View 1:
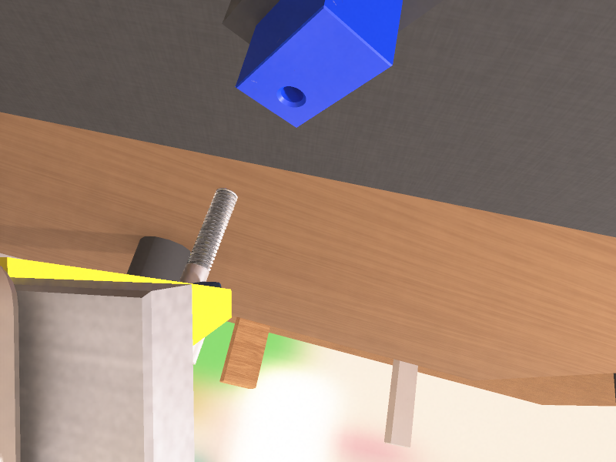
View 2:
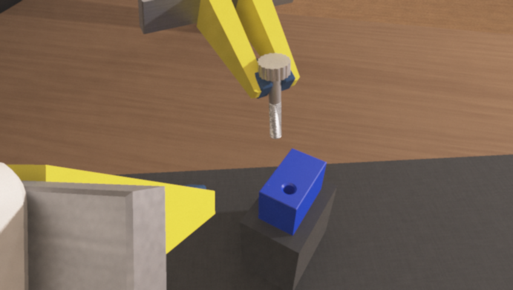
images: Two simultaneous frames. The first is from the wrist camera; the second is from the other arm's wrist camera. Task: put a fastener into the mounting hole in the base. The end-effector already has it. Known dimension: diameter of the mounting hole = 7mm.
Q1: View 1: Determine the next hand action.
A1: Tilt the fastener's rear end 4° right, pivoting on its tip. Move the fastener 10 mm right and 2 mm away from the camera. Then guide it straight in.
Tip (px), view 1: (227, 193)
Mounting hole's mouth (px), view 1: (291, 97)
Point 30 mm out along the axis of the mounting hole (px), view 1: (268, 180)
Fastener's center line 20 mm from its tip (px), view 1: (200, 262)
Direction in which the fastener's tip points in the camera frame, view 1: [0.25, -0.86, 0.44]
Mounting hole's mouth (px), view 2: (289, 188)
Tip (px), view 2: (275, 135)
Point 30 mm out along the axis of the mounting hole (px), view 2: (293, 152)
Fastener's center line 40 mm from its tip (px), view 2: (274, 66)
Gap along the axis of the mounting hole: 39 mm
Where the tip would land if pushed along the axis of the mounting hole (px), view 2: (272, 183)
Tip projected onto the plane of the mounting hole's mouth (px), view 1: (261, 81)

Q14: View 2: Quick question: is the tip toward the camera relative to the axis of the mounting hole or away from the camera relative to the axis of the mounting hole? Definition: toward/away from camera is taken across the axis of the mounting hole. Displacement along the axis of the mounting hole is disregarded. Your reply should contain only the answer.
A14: Away

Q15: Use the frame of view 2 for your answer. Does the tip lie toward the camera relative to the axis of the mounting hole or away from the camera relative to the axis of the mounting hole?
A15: Away

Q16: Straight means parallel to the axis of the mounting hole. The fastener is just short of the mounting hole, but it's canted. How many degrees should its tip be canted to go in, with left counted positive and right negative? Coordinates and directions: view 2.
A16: +4°

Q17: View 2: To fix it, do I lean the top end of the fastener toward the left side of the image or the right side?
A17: Right side
